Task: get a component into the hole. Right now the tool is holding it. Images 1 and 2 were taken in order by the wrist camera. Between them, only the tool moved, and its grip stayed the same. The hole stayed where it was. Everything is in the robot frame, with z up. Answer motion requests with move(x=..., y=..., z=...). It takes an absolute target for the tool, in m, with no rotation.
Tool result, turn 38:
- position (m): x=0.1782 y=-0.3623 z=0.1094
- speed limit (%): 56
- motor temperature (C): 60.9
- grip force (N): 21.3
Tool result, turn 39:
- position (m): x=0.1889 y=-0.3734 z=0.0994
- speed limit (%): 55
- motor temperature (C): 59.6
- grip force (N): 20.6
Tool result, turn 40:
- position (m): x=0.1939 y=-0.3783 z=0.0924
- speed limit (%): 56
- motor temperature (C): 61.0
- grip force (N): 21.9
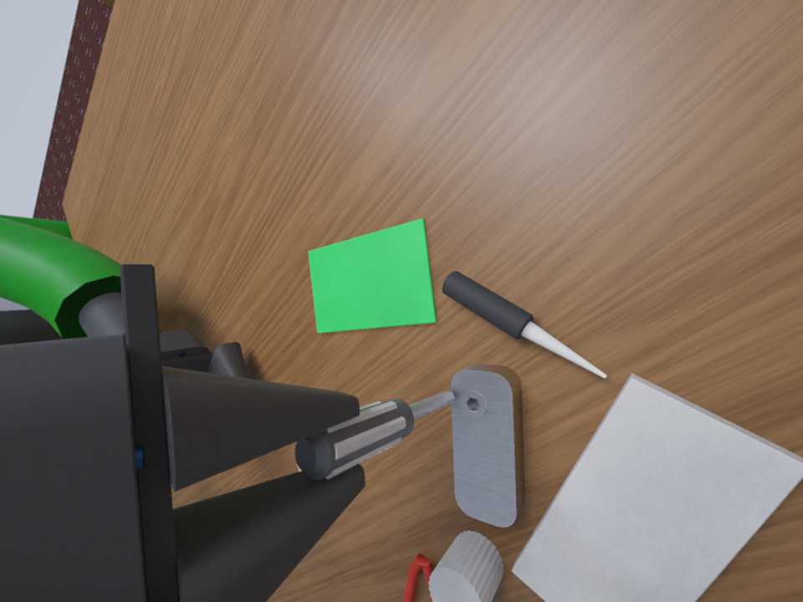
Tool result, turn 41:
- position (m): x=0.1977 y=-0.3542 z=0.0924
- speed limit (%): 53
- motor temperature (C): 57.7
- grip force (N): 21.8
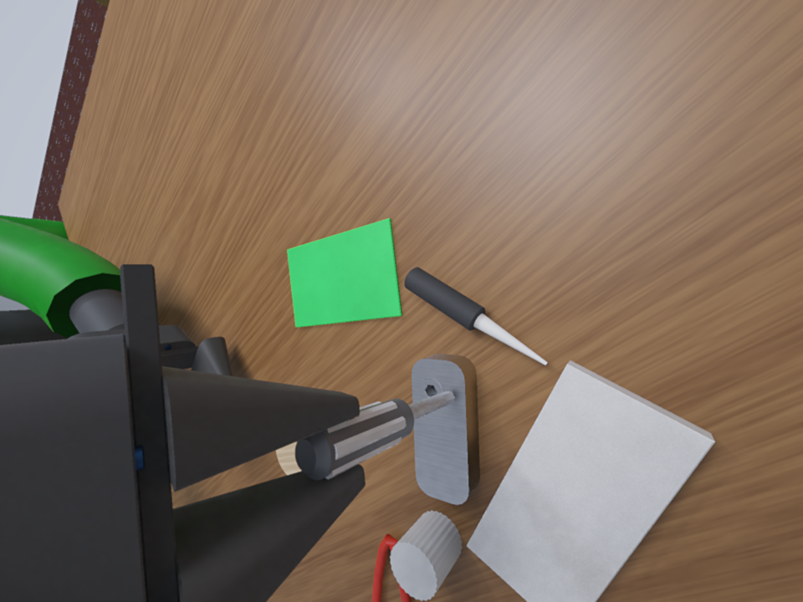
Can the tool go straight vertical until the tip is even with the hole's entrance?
move(x=0.1977, y=-0.3542, z=0.0907)
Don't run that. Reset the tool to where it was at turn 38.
move(x=0.1782, y=-0.3623, z=0.1094)
